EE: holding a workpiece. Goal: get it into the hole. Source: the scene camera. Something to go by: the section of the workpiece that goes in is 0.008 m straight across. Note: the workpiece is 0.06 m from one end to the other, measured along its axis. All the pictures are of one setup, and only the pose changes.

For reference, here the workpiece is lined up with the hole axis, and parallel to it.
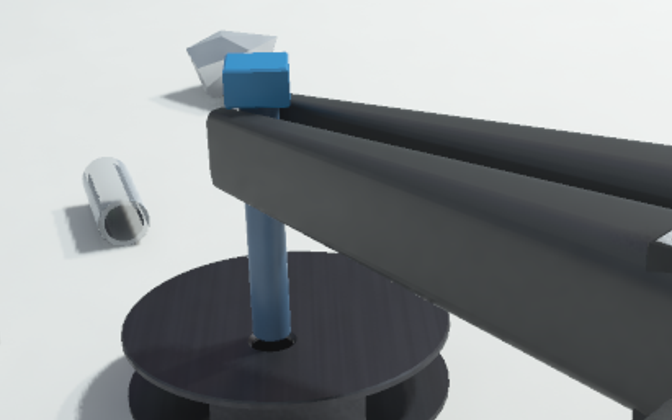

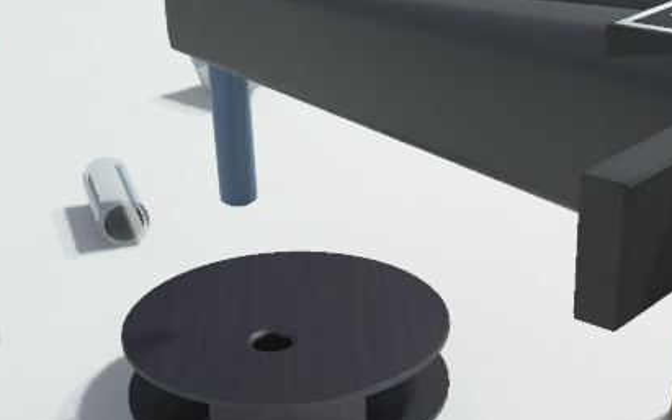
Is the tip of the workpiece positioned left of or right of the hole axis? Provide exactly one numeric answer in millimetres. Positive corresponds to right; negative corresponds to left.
-5.1
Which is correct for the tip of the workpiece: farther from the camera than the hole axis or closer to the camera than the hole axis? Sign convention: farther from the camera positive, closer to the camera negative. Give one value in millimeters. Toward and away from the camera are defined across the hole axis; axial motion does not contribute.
+12.2
